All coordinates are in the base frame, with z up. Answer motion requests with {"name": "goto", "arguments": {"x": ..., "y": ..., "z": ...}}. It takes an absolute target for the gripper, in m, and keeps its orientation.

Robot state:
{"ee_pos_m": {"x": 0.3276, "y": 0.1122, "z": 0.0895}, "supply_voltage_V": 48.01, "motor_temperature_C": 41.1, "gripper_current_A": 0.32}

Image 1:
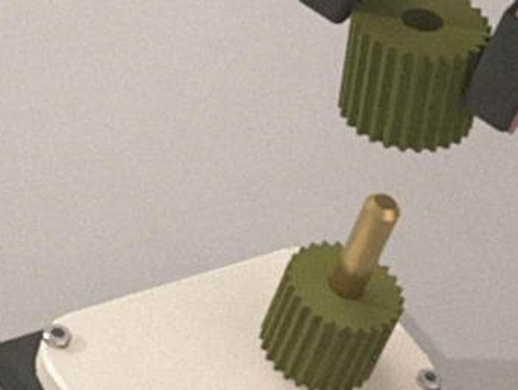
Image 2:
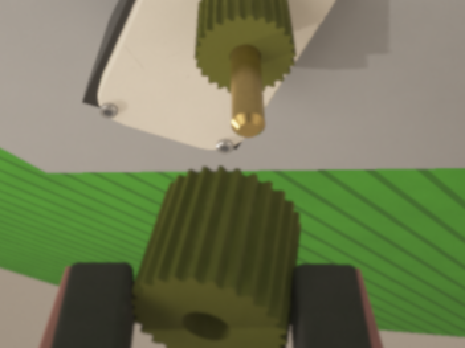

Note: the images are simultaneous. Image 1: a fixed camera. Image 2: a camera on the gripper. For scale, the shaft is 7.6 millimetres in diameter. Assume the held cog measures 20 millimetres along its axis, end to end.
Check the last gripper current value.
0.32 A
